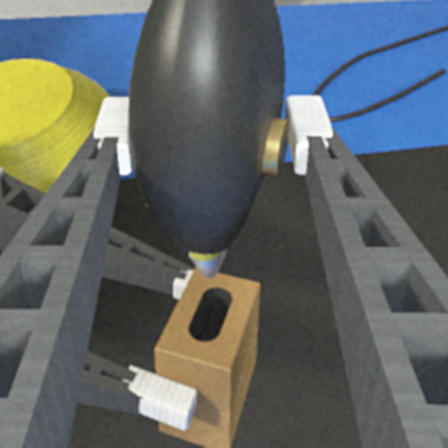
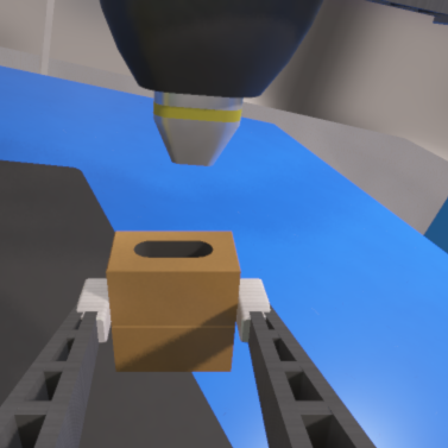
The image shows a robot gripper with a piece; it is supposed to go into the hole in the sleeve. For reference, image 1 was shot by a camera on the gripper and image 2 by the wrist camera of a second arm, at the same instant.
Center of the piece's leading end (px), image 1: (213, 264)
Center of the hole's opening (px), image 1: (211, 313)
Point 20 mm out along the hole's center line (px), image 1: (211, 259)
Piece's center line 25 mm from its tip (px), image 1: (212, 189)
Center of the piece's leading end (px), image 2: (192, 162)
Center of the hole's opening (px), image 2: (173, 248)
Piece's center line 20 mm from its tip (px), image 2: (200, 72)
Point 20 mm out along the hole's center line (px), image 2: (173, 177)
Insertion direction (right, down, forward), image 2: [0.00, 0.83, 0.56]
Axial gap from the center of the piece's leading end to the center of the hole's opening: 23 mm
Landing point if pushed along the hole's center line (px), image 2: (190, 245)
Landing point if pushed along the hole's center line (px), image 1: (212, 326)
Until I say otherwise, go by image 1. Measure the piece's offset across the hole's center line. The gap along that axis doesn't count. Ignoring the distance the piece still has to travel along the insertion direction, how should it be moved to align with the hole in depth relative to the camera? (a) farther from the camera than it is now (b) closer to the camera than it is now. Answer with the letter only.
a
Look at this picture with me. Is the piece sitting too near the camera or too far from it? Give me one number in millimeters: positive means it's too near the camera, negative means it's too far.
+5 mm
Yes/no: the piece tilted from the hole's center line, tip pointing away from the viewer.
Yes
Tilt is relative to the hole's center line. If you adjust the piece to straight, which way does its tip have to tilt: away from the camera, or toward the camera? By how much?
Toward the camera, 4 degrees
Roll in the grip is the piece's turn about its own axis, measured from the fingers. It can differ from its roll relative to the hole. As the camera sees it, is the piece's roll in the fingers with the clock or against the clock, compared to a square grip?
with the clock
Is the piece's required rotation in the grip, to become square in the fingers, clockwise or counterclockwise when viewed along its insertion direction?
Counterclockwise
